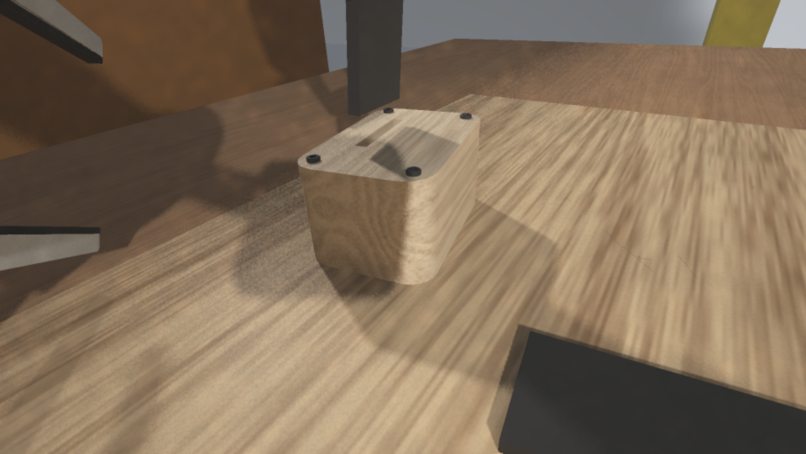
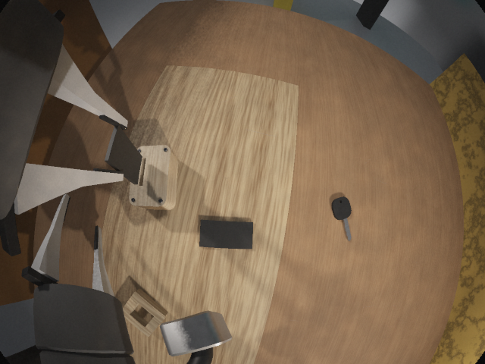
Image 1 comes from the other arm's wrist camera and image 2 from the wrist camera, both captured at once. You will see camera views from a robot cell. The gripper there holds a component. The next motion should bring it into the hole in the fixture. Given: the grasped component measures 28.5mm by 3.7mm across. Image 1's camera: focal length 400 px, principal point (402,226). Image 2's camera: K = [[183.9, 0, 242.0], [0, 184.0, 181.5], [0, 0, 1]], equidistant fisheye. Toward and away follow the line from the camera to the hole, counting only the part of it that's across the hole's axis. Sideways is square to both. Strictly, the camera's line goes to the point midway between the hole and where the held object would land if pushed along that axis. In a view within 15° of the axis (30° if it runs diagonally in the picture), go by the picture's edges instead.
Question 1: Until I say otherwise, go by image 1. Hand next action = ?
Tilt the component's rear end 5° left, pivoting on its leading end. Shift the component 1.0 mm right and 1.2 mm to the far side. Then slide it straight in.
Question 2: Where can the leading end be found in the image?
(376,106)
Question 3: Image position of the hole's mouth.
(381,131)
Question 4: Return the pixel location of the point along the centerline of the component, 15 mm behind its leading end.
(376,54)
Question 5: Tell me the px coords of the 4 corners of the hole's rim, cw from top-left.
(354,145), (393,118), (403,119), (366,146)
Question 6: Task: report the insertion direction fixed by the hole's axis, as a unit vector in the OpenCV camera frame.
[0.04, 0.85, 0.52]
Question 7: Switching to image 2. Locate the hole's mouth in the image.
(142,171)
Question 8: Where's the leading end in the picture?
(138,170)
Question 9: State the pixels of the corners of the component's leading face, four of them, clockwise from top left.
(139,156), (142,156), (137,184), (134,184)
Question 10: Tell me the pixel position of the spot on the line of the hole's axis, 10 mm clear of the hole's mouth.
(138,168)
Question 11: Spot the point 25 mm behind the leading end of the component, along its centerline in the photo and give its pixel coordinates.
(127,159)
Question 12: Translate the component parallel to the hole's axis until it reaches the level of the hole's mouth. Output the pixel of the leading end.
(142,172)
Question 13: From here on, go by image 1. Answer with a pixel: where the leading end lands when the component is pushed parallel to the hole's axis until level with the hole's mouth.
(378,132)
